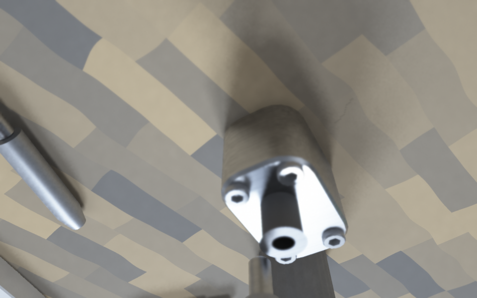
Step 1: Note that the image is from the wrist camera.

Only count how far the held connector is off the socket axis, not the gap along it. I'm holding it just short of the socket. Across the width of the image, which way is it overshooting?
To the left.
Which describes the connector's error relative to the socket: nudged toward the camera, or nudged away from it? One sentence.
It's nudged away from the camera.
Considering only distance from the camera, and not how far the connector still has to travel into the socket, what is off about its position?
It is too far from the camera
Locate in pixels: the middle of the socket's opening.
(283, 243)
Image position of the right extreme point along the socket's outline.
(295, 242)
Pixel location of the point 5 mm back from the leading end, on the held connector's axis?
(260, 278)
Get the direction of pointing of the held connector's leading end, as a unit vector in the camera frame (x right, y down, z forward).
[0.00, -0.63, 0.78]
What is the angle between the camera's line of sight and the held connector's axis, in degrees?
55.3
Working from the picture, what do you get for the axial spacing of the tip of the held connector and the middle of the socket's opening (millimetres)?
1.2
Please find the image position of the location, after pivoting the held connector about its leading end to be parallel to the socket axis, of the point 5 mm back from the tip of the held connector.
(260, 278)
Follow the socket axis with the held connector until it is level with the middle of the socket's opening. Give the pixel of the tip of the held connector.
(259, 256)
